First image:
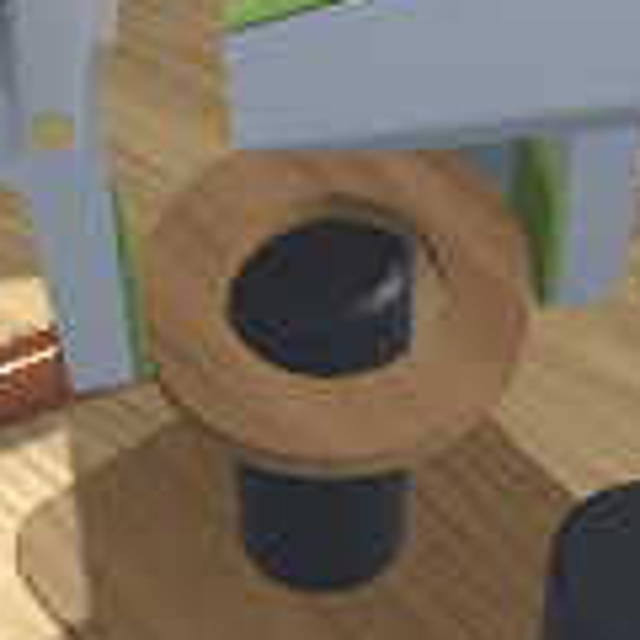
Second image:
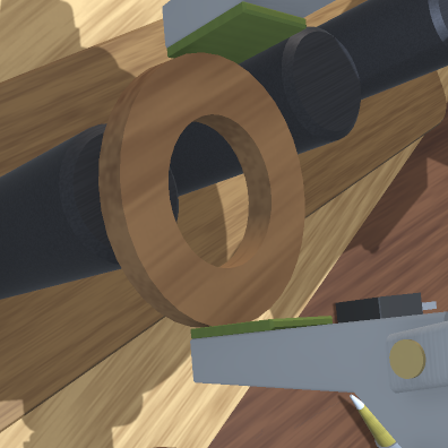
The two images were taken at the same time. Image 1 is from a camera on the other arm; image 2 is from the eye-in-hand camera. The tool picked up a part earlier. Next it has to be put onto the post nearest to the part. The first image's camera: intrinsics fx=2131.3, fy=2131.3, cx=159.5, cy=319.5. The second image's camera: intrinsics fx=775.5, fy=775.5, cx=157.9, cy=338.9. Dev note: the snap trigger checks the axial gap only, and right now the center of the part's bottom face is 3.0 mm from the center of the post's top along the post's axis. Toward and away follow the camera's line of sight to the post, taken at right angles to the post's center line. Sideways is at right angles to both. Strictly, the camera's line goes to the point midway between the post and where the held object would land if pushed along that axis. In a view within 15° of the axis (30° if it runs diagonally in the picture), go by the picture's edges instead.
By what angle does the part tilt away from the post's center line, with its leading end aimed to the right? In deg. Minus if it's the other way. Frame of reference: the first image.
+2
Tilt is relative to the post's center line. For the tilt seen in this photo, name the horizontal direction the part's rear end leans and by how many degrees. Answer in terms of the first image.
Left, 2°
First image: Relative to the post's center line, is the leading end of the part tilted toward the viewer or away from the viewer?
Away
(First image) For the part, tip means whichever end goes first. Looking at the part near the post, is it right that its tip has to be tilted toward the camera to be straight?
Yes
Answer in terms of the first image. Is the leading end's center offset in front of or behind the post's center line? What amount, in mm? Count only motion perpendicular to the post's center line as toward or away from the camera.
12.6 mm in front
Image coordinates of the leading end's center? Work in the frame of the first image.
(333, 308)
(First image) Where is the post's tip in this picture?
(315, 244)
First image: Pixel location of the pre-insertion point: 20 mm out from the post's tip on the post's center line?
(313, 124)
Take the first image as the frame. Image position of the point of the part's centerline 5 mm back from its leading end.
(331, 283)
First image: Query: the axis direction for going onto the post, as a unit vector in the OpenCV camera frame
[0.07, 0.64, 0.76]
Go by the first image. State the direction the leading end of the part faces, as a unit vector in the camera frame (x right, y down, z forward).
[0.12, 0.54, 0.83]
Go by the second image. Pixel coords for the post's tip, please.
(127, 192)
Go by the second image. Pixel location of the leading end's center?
(200, 196)
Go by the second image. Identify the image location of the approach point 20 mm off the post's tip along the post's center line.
(206, 161)
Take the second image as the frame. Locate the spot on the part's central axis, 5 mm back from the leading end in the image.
(222, 192)
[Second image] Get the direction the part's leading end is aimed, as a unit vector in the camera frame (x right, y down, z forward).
[-0.68, 0.01, 0.73]
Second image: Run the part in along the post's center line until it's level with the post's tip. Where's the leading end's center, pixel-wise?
(189, 200)
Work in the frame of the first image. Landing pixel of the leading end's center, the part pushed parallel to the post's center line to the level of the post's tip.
(334, 325)
